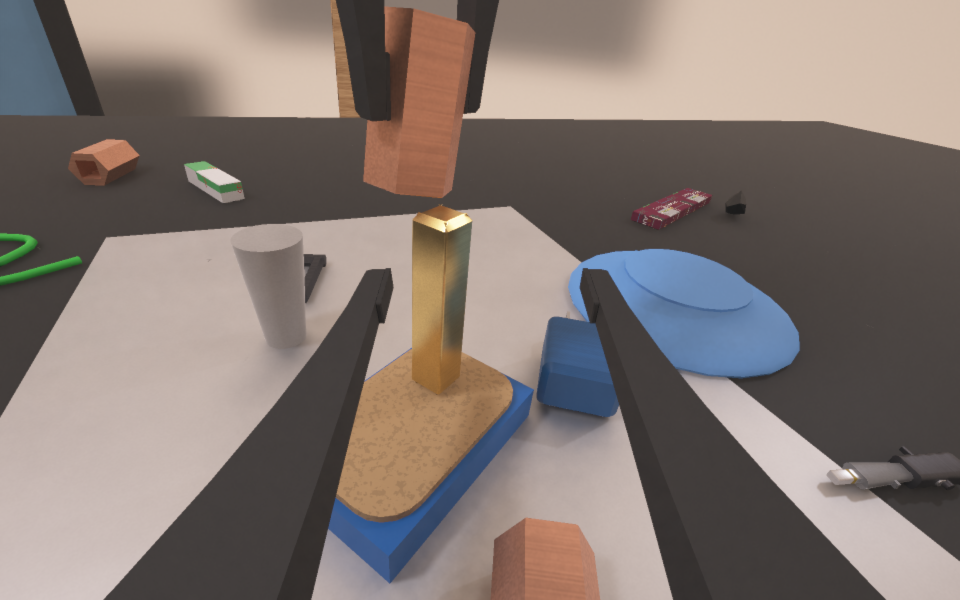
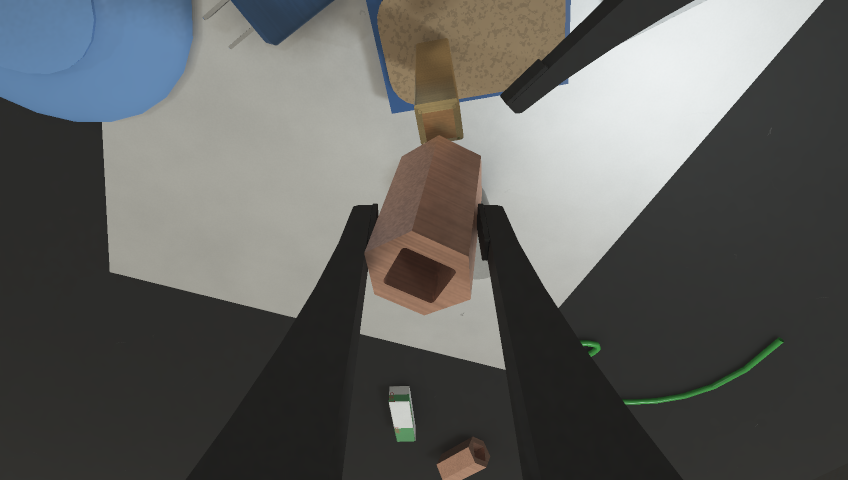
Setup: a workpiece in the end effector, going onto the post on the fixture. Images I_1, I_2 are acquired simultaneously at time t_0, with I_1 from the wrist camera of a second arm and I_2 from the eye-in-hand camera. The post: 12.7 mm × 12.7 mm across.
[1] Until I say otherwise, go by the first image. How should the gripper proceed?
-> Tilt the workpiece's tail end 6° left and 7° towards the camera, pivoting on its leading end. Roll it 34° counterclockwise, as seen from its tail end. Shift the workpiece 10 mm right and 10 mm towards the camera. Then push it straight on.
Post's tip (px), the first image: (443, 213)
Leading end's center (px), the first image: (409, 186)
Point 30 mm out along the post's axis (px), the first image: (448, 97)
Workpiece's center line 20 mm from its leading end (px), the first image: (417, 113)
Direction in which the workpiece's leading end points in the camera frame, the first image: [-0.18, 0.90, 0.41]
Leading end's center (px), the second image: (442, 175)
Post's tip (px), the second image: (439, 125)
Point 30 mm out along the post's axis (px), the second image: (443, 181)
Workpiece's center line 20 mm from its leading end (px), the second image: (432, 216)
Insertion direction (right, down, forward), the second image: [0.00, -0.62, 0.78]
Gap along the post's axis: 4 mm
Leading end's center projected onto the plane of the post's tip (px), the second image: (442, 168)
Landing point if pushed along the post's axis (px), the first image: (409, 199)
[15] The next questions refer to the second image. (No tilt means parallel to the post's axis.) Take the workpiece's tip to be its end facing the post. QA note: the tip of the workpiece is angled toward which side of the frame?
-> Right
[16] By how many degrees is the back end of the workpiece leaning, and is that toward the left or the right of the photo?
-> 10°, toward the left.
